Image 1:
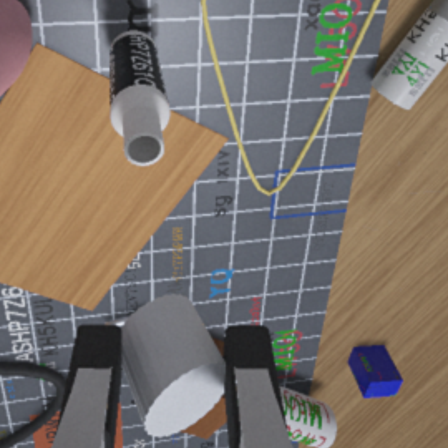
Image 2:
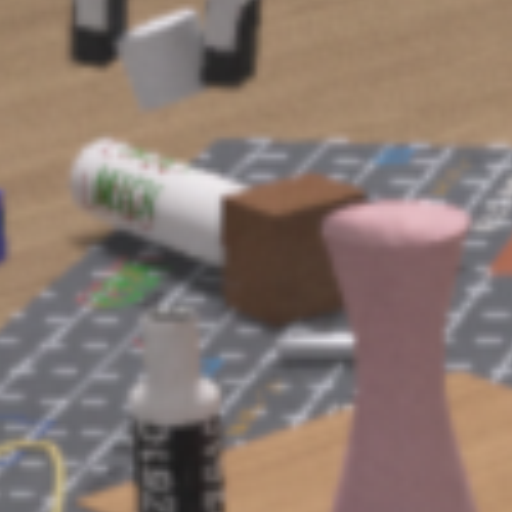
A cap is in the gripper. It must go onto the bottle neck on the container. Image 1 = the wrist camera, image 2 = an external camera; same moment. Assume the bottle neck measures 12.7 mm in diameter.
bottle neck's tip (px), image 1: (144, 149)
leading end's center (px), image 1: (155, 327)
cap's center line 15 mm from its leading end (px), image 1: (185, 391)
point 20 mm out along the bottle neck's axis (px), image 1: (149, 195)
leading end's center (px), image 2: (181, 95)
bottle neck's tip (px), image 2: (169, 315)
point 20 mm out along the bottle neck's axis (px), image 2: (164, 231)
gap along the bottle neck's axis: 48.0 mm
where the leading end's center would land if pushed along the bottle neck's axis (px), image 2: (192, 297)
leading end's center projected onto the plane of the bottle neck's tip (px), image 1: (141, 184)
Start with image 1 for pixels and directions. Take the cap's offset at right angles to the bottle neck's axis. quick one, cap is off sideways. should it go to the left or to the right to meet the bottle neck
to the right
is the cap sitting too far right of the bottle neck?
no
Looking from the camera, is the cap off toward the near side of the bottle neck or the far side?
Far side
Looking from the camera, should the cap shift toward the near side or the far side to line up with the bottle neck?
Near side
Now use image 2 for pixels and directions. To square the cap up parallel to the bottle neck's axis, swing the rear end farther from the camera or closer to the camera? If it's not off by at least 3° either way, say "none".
closer
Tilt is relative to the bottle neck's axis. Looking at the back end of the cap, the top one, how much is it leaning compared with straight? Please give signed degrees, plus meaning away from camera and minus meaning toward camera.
+8°
